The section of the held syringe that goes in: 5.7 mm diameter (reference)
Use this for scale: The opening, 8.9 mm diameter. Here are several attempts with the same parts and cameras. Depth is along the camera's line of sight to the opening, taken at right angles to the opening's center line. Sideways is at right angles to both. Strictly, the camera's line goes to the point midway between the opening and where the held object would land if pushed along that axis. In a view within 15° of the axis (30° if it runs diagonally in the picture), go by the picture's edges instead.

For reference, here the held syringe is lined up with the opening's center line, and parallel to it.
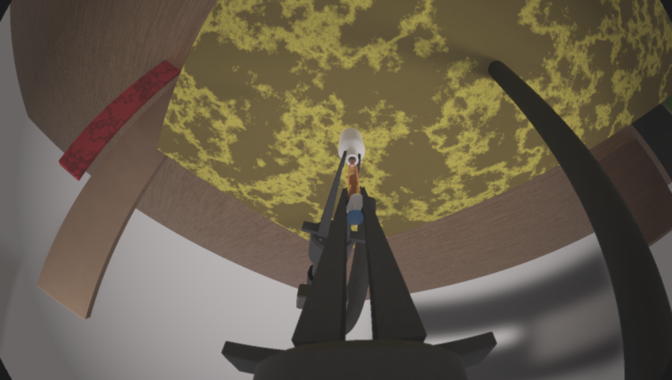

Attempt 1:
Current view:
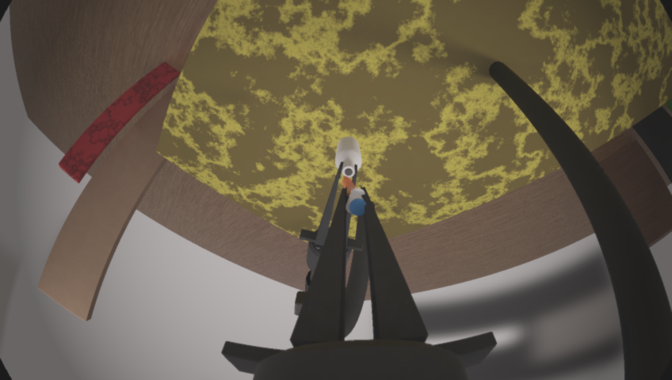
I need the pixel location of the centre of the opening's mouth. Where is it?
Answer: [348, 171]
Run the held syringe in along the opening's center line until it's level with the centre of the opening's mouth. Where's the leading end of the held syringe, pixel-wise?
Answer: [345, 177]

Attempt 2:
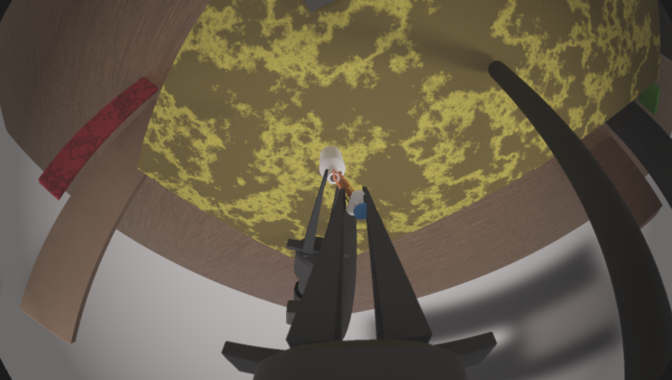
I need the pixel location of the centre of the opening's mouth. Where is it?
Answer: [333, 178]
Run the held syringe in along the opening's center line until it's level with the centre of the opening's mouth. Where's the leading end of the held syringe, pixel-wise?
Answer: [333, 169]

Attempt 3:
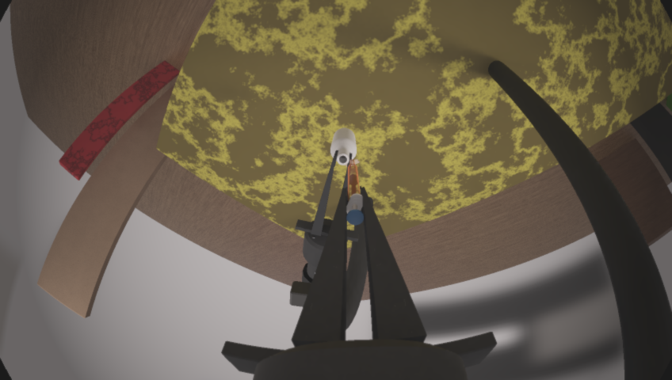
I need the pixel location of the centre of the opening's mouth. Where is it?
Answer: [343, 159]
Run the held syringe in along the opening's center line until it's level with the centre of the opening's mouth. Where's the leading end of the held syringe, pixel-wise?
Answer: [352, 158]

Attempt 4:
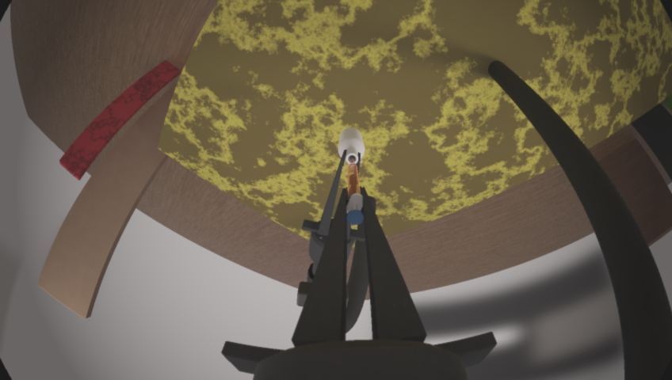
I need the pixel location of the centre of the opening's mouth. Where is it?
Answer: [352, 159]
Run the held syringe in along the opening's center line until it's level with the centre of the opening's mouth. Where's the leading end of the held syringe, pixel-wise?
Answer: [352, 159]

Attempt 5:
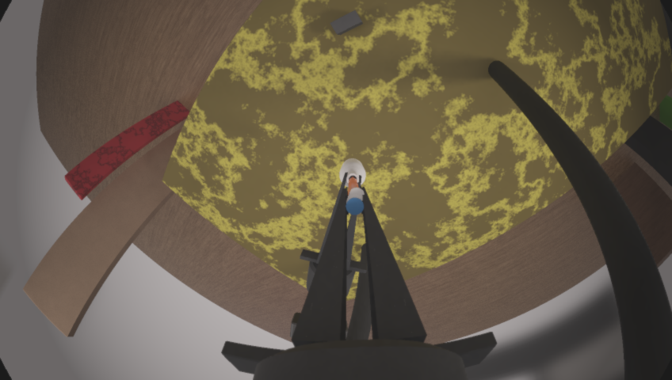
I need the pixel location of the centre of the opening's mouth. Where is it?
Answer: [352, 179]
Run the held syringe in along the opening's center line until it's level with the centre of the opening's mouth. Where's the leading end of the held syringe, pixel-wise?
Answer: [352, 179]

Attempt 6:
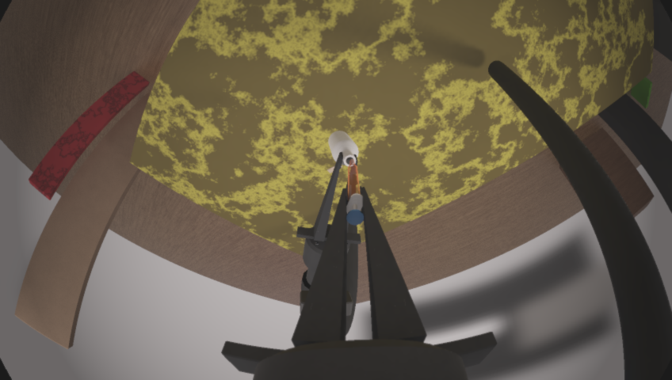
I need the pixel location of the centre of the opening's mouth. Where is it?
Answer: [349, 160]
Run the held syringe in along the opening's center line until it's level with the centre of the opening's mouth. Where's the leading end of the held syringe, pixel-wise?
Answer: [351, 159]

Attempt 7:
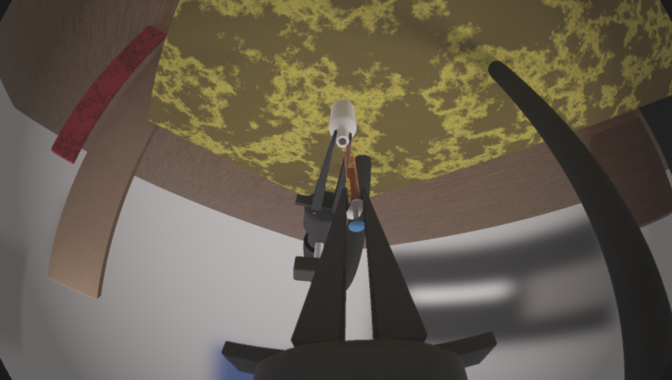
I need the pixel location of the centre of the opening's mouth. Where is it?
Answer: [342, 141]
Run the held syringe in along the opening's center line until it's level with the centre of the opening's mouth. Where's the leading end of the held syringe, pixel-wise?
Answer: [347, 142]
